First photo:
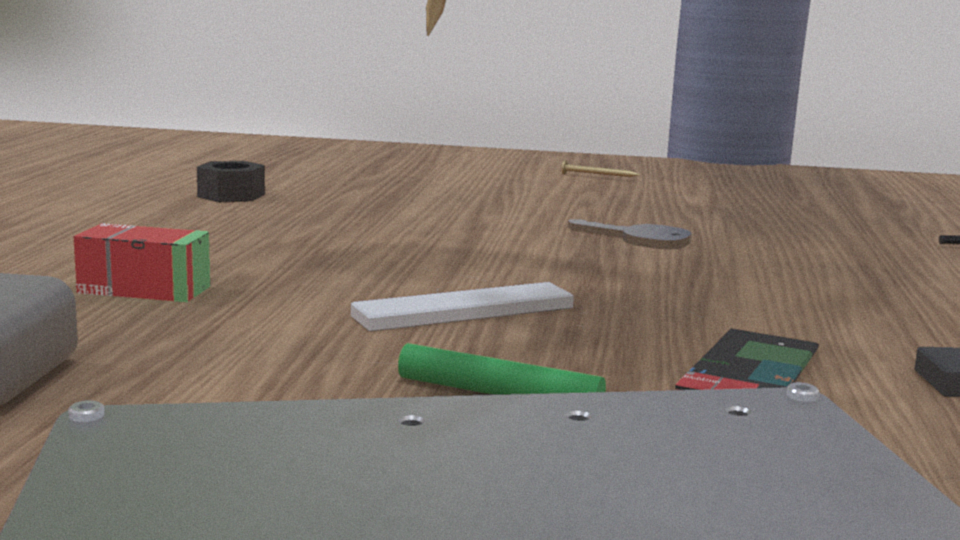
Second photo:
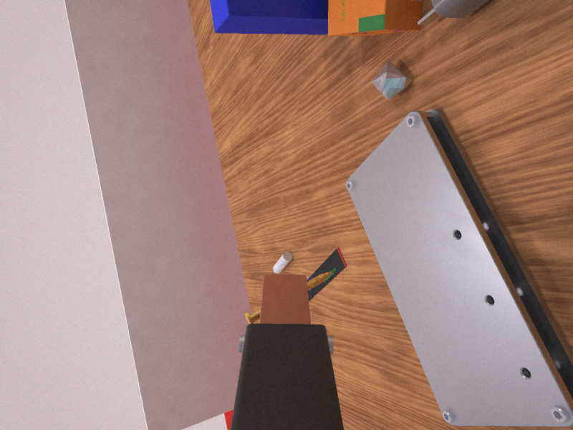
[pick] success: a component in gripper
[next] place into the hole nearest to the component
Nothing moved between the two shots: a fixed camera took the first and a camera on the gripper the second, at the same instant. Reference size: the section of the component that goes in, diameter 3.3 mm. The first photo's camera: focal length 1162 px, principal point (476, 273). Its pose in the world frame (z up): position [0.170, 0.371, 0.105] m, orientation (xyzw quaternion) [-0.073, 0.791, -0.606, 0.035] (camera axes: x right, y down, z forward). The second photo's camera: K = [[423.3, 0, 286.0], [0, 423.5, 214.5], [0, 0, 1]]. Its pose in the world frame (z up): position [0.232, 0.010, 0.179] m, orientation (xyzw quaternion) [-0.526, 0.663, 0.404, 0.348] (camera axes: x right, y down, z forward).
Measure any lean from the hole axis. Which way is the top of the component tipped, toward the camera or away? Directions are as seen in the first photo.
toward
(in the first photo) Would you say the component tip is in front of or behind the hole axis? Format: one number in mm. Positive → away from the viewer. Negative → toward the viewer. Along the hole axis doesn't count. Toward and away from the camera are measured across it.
0.8
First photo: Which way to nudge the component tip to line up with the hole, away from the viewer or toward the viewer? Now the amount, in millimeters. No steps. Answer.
0.8 mm toward
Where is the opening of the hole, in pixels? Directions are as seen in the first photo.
(411, 420)
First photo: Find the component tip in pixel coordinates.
(427, 35)
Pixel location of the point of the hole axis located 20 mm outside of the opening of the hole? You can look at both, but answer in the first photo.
(413, 323)
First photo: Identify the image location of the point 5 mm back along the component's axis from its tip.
(434, 9)
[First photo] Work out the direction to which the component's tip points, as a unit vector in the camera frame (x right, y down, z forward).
[-0.27, 0.86, 0.43]
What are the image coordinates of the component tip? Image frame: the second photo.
(332, 271)
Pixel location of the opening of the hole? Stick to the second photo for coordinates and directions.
(457, 234)
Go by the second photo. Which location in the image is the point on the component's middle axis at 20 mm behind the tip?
(290, 295)
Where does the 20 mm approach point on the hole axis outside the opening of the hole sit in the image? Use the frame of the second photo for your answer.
(426, 243)
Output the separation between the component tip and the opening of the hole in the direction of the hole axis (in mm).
73.9
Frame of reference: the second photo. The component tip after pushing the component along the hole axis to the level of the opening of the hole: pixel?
(459, 237)
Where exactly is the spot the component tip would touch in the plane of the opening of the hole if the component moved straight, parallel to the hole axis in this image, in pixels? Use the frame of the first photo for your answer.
(419, 419)
